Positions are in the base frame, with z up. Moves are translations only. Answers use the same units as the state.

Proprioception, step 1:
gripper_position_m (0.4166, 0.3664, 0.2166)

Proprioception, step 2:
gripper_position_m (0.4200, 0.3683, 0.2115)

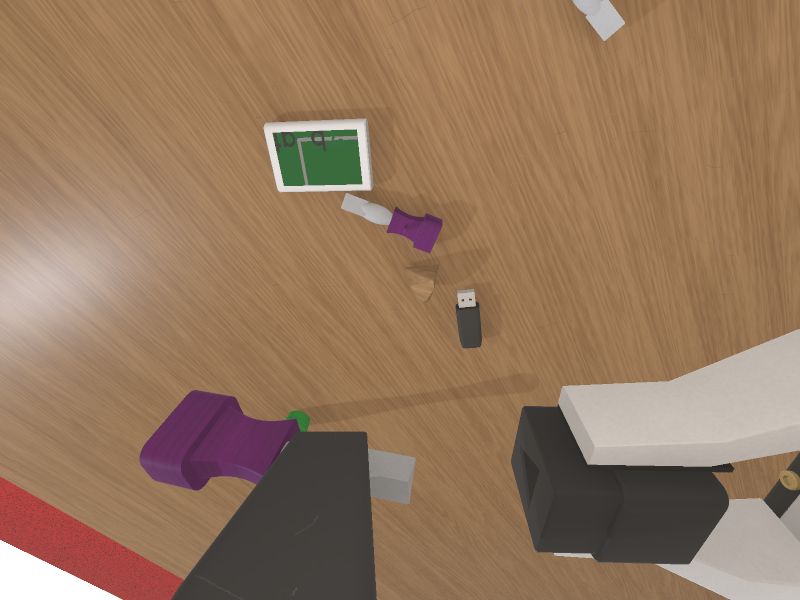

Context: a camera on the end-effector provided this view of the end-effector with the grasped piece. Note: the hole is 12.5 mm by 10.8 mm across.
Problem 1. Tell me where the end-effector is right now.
(0.4200, 0.3683, 0.2115)

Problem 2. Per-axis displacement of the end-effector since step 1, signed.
(0.0034, 0.0019, -0.0051)

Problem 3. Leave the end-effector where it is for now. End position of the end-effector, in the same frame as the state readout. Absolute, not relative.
(0.4200, 0.3683, 0.2115)
